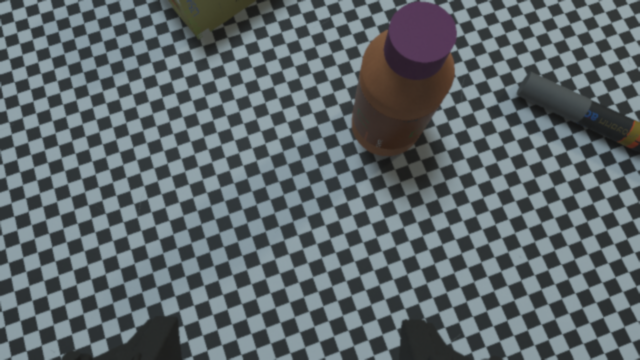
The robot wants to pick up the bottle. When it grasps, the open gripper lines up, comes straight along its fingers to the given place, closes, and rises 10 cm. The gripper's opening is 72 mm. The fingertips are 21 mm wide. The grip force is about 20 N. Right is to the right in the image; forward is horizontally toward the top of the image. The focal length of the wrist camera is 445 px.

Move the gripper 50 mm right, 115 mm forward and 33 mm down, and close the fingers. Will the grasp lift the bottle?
Yes
